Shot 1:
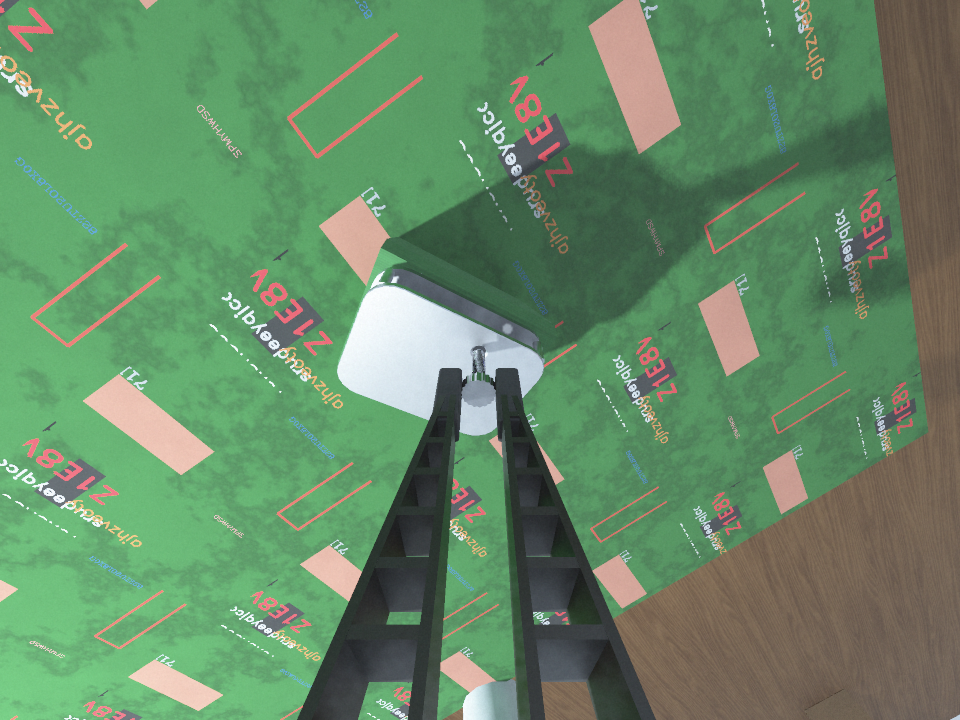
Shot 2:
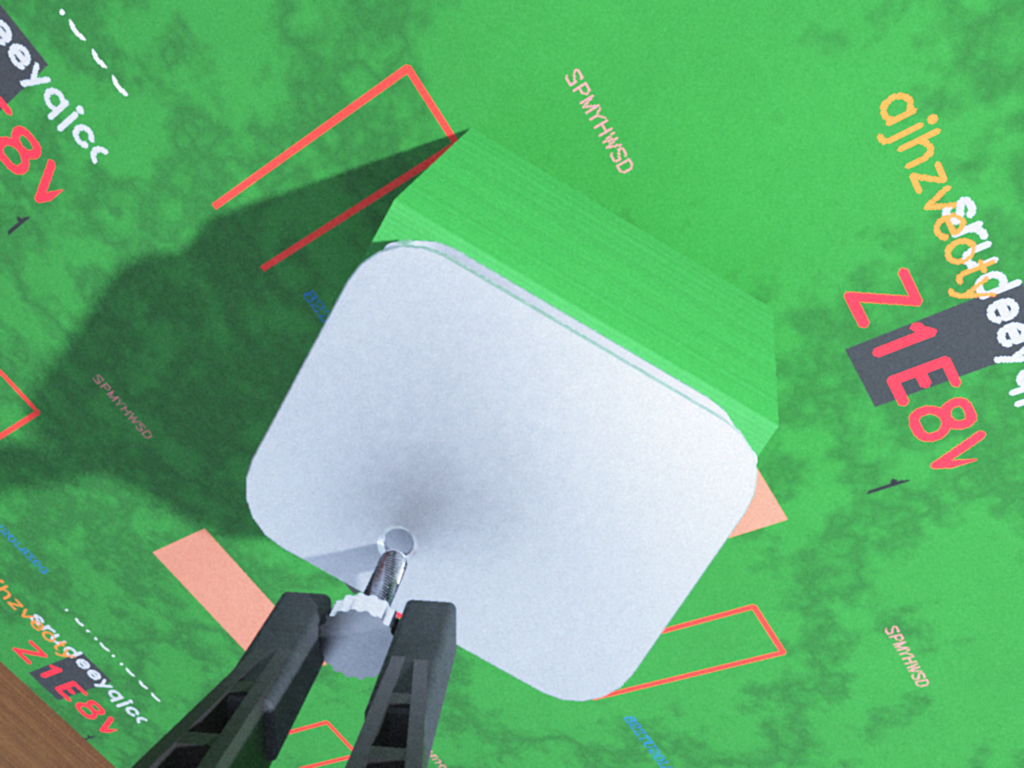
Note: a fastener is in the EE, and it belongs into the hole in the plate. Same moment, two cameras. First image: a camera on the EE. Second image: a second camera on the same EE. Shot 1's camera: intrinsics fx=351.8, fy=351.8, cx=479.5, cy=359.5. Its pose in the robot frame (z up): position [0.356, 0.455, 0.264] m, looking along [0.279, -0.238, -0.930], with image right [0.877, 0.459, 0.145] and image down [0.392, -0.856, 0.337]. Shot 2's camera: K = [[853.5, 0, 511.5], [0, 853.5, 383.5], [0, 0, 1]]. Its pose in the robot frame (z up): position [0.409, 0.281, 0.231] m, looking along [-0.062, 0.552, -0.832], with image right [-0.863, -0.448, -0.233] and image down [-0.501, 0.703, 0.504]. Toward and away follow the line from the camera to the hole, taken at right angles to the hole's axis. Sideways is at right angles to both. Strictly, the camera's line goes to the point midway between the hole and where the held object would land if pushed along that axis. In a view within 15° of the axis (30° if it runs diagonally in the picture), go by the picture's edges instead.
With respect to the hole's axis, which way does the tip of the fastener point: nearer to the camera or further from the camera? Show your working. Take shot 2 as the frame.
If it were straight, the fastener would be seen about 26° from end-on
It's seen about 32° from end-on
Its back end leans 32 - 26 = 6° further from the camera, so its tip points nearer to the camera
Final answer: Nearer
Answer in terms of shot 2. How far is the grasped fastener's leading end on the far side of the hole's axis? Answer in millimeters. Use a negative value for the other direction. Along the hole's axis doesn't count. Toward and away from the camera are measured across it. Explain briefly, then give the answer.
Shot 2: tip at [394, 561], hole at [397, 544]
Shot 1: tip at [478, 354], hole at [479, 352]
Let g be the gap along the axis, d the offset away from shot 2's camera, and s the offset to the right in shot 2
s ≈ 0.8 mm
In shot 2 it looks 3.4 mm out along the axis: 0.43 g + 0.9 d = 3.4
In shot 1 it looks 0.8 mm out along the axis: 0.61 g - 0.74 d - 0.28 s = 0.8
Solving: g = 4.0 mm, d = 1.9 mm
Final answer: 1.9
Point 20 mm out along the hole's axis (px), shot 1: [477, 379]
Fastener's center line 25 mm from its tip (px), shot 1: [478, 386]
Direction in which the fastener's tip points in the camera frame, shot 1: [0.00, -0.56, 0.83]
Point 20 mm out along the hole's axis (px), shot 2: [378, 586]
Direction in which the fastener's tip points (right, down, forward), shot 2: [0.09, -0.29, 0.95]
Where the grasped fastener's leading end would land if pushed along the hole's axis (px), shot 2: [397, 553]
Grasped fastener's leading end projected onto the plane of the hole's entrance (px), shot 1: [479, 349]
